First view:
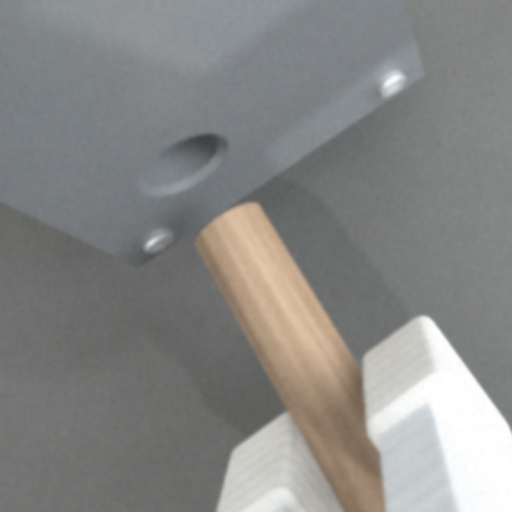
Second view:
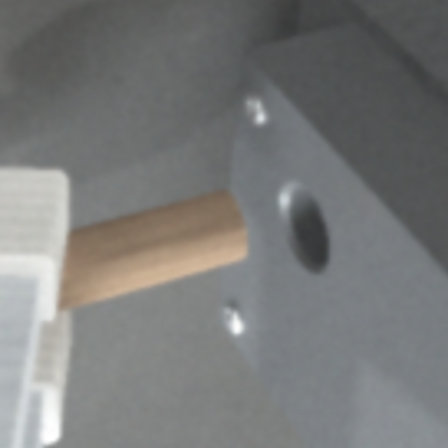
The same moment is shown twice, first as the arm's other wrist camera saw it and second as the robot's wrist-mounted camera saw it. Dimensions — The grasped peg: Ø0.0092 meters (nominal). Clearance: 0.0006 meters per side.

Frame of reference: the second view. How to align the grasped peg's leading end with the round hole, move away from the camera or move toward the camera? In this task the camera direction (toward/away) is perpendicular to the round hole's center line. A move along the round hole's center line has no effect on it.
Toward

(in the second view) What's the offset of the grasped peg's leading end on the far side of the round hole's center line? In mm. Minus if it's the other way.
3.5

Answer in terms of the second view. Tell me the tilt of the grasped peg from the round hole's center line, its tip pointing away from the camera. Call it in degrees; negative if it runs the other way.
-4

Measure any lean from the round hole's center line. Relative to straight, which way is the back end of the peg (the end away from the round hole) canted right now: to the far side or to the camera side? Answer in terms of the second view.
Far side

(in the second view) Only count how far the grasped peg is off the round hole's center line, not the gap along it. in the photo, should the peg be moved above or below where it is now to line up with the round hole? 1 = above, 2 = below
2

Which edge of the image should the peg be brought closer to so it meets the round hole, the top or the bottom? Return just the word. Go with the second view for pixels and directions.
bottom

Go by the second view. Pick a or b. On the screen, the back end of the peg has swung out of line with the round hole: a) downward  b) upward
b

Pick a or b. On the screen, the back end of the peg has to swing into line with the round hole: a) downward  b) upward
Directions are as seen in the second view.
a

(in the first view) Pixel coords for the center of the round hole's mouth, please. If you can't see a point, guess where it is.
(184, 165)

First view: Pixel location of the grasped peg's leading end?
(227, 225)

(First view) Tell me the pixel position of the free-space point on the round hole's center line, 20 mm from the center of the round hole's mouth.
(259, 305)

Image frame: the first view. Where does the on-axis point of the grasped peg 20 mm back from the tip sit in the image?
(312, 370)

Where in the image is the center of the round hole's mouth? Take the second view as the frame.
(304, 227)

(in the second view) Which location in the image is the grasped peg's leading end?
(232, 224)

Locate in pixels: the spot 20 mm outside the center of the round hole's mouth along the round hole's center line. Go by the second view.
(165, 274)

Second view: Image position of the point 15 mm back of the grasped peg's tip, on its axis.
(123, 254)

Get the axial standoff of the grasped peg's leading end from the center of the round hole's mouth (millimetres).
7.9

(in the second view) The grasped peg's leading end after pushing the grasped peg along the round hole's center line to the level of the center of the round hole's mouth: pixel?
(284, 207)

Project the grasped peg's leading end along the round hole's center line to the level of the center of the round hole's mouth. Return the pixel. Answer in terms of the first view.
(200, 175)

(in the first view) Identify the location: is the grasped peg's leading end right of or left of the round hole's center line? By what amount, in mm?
1.2 mm right

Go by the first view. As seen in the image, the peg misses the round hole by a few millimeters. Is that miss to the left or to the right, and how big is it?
To the right, 1.2 mm

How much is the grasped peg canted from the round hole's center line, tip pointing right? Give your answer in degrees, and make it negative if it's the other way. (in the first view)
-2
